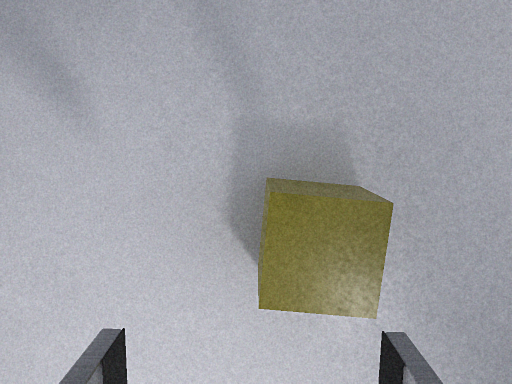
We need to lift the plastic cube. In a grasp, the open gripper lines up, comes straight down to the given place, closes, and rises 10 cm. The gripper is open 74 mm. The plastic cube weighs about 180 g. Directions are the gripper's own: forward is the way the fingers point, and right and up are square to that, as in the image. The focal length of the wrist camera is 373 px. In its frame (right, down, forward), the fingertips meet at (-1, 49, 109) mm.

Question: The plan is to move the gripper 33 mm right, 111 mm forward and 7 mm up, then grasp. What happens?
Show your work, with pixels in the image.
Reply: Open fingertips: (248, 235) and (375, 236)
Their height above the table: 19 mm
Way in: clear.
The fingers overlap it by 39 mm from their tips.
Width at the pads: 59 mm
Once gripped, the pads press on it about 5° from head-on.
Weight: about 180 g
Center of mass: (315, 240), 1 mm horizontally from the middle of where it's gripped
The pads can hold that.
Answer: It's held firmly, and lifts cleanly.
